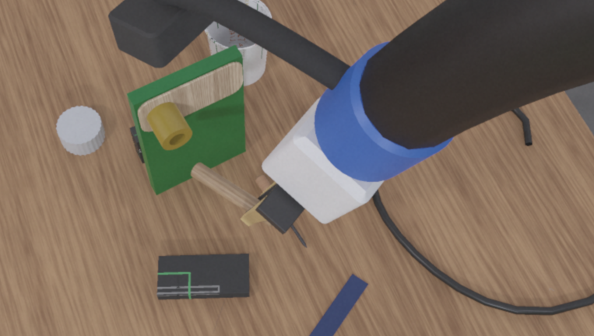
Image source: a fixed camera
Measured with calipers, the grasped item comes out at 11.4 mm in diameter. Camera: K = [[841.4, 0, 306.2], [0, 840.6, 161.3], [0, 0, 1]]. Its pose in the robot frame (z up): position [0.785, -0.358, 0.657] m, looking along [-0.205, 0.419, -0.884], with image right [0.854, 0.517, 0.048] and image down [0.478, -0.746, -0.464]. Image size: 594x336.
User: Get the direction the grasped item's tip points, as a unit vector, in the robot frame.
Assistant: [-0.99, 0.08, -0.10]

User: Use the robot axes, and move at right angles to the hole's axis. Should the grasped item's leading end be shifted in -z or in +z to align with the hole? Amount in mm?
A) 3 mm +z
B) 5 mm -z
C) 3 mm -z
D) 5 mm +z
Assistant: C

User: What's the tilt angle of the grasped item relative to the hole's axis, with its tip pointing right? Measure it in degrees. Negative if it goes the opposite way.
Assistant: -24

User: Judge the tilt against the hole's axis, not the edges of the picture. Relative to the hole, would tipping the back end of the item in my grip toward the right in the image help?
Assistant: No

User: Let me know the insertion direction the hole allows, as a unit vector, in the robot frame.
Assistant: [-0.88, 0.47, 0.00]
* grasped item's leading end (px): [196, 169]
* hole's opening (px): [177, 139]
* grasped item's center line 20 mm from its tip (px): [218, 183]
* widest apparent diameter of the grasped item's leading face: 16 px
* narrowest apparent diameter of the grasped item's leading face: 7 px
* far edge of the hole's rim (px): [179, 142]
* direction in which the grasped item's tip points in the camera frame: [-0.81, -0.49, 0.32]
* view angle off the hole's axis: 62°
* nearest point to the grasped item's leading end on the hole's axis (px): [196, 171]
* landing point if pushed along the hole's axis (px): [177, 137]
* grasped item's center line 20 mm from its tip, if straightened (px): [209, 191]
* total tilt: 24°
